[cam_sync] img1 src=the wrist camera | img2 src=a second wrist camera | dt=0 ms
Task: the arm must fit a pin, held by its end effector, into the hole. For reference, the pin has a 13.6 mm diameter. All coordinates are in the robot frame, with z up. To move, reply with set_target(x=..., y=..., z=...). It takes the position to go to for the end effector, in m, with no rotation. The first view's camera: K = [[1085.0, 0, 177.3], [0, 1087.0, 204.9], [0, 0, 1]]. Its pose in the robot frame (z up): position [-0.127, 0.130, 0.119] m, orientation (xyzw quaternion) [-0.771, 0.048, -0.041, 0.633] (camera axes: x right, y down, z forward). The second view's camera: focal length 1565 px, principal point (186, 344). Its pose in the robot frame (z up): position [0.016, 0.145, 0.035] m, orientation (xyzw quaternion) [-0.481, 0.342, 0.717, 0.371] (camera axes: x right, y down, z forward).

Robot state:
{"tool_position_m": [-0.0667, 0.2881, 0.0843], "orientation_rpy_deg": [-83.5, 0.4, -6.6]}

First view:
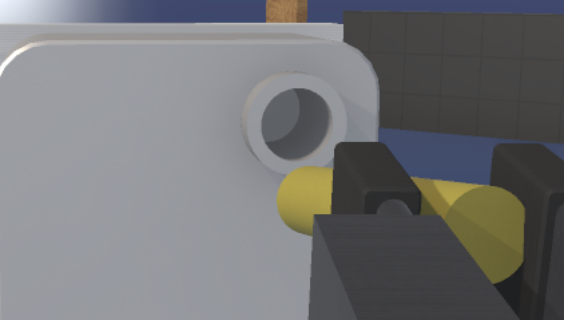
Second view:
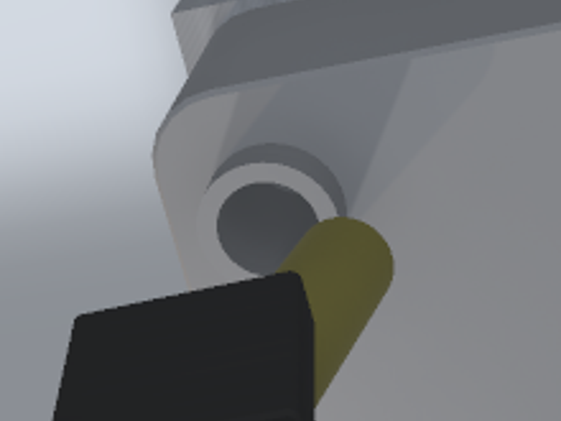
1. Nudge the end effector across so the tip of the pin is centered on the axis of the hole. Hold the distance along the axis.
set_target(x=-0.0661, y=0.2881, z=0.0975)
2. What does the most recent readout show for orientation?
[-83.5, 0.4, -6.6]
